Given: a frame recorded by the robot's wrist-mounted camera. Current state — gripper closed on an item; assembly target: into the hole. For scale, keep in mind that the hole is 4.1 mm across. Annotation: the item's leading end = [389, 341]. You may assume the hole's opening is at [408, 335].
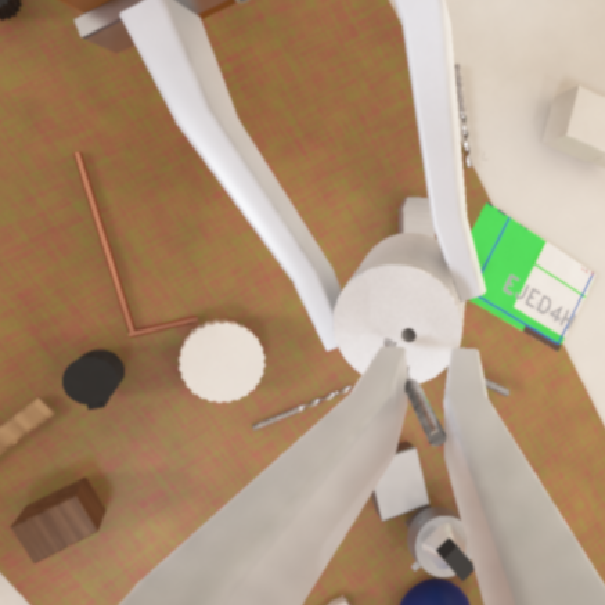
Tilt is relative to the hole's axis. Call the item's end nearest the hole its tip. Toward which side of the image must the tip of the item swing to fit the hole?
Right
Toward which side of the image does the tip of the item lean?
Left
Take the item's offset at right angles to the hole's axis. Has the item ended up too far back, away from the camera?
Yes
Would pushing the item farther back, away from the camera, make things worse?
Yes
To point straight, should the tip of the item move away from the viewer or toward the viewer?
toward
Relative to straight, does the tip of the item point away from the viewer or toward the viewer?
away
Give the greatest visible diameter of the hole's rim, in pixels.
15
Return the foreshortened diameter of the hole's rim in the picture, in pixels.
14
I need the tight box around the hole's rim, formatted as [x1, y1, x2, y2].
[401, 328, 416, 342]
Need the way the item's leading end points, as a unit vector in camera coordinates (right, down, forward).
[-0.25, -0.32, 0.91]
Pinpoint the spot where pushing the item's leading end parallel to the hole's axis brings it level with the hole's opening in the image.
[391, 336]
